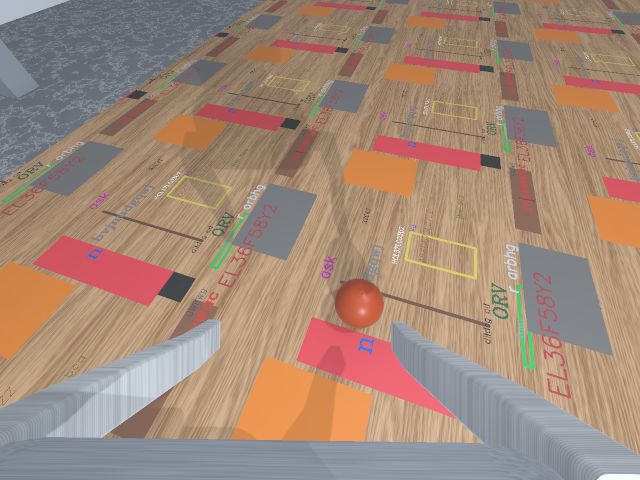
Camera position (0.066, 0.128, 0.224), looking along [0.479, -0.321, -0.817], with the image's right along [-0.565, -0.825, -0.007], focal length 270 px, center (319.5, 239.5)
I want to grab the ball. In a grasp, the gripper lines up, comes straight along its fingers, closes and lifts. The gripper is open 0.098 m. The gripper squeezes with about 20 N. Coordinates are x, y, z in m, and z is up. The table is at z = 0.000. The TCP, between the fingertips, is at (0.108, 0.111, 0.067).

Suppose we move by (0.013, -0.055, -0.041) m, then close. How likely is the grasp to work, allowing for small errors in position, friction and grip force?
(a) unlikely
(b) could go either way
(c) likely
c
